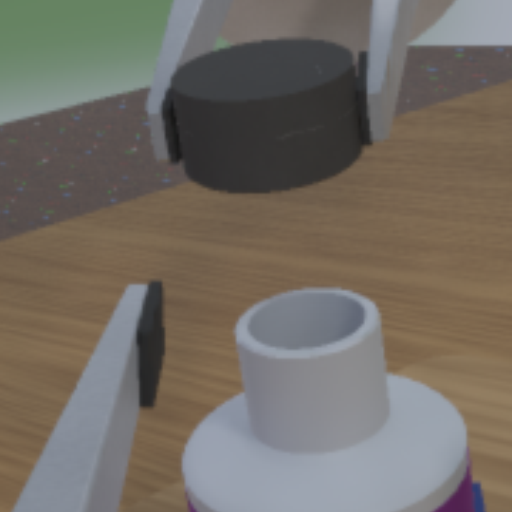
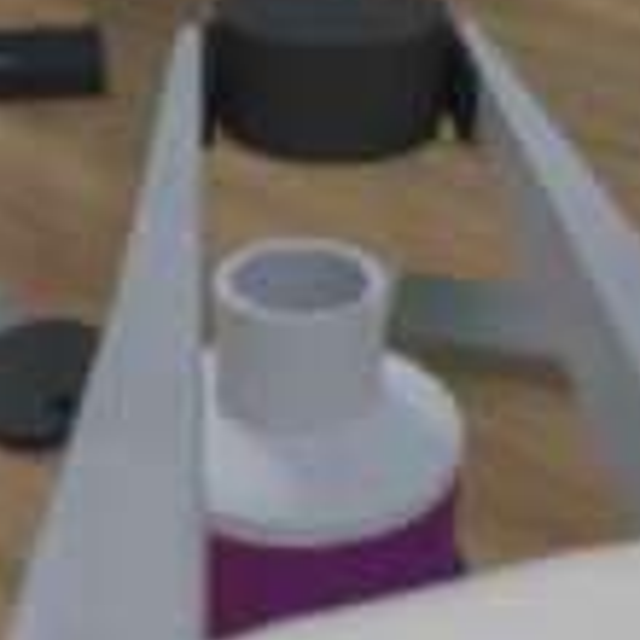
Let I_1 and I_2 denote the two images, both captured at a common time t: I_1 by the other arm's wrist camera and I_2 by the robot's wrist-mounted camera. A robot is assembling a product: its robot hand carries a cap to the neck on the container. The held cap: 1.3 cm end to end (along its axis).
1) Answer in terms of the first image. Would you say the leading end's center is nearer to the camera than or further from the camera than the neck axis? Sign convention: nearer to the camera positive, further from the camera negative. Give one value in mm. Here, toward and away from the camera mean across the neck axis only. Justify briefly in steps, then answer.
The first image: leading end at (273, 158), neck at (306, 319)
The second image: leading end at (329, 120), neck at (300, 278)
Let g be the gap along the axis, d the offset away from the first image's camera, and s the offset to the right in the first image
s ≈ -1.5 mm
In the first image it looks 22.6 mm out along the axis: 0.89 g + 0.46 d = 22.6
In the second image it looks 17.1 mm out along the axis: 0.88 g - 0.47 d - 0.1 s = 17.1
Solving: g = 22.4 mm, d = 5.8 mm
Final answer: -5.8

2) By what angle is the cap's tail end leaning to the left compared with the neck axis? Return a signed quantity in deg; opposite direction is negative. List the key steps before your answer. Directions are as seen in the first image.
Leading end at (273, 158)
10 mm back along its center line: (264, 89)
If it were straight, that would be at (264, 89)
The difference has a component of 0.3 px to the right
At about 7.45 px/mm, that's 0.3 / 7.45 = 0.0 mm
Its tail end leans asin(0.0 / 10) = 0° that way
Final answer: 0
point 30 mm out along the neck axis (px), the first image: (279, 118)
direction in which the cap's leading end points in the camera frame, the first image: [0.13, 0.90, 0.42]
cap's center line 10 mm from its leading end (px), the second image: (330, 32)
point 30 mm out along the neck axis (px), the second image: (306, 36)
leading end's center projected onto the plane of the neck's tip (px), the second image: (323, 301)
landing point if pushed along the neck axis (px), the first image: (293, 302)
